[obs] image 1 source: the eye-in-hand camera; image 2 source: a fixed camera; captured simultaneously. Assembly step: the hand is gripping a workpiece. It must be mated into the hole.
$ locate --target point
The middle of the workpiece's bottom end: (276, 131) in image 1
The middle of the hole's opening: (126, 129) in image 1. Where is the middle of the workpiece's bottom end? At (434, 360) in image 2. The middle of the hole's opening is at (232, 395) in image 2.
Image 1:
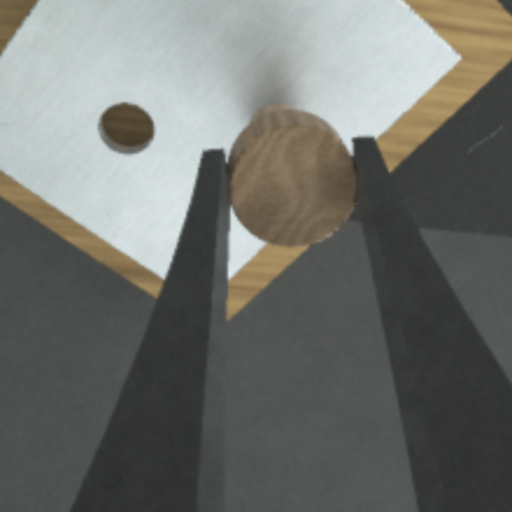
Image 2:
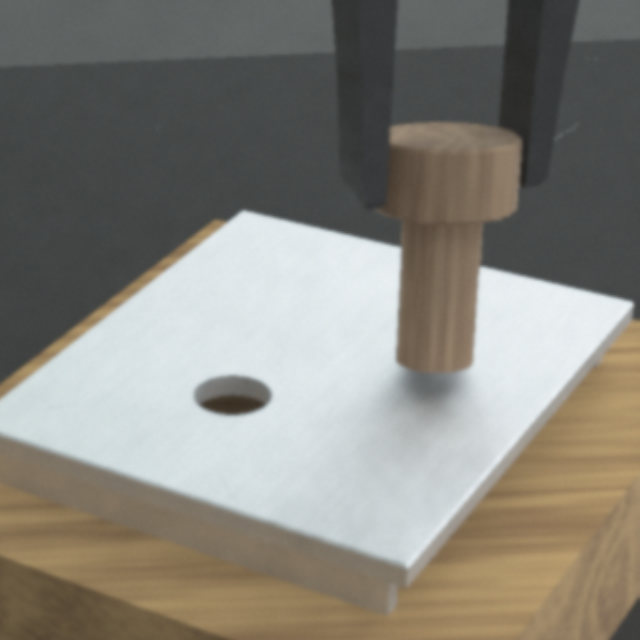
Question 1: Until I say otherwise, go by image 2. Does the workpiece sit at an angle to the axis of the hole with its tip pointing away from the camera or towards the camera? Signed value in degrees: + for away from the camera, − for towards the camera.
-12.0
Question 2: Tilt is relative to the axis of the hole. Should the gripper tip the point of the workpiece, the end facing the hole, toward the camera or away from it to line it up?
Away from it
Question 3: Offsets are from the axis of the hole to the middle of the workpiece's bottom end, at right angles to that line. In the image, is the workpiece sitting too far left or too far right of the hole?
Right
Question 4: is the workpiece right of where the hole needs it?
yes
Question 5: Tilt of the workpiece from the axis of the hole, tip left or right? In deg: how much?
0.1° left
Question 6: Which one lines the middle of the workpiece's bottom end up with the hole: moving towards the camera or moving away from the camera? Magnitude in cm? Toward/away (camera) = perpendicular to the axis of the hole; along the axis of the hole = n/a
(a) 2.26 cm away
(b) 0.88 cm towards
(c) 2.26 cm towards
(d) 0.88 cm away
b
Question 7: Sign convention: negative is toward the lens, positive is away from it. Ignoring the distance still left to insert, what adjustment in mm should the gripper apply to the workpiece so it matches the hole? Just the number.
-8.8
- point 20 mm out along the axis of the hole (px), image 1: (111, 173)
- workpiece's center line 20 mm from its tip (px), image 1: (285, 158)
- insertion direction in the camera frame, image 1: [-0.07, -0.54, 0.84]
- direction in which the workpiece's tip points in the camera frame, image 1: [-0.13, -0.36, 0.92]
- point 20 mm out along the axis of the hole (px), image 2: (232, 286)
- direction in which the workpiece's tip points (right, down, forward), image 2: [0.02, 0.93, 0.36]
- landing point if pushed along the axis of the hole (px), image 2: (433, 373)
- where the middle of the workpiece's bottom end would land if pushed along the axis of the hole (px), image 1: (276, 126)
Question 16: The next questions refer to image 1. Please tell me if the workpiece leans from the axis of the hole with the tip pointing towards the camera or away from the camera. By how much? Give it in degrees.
11.9° away
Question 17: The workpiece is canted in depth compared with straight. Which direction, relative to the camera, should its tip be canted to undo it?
Toward the camera
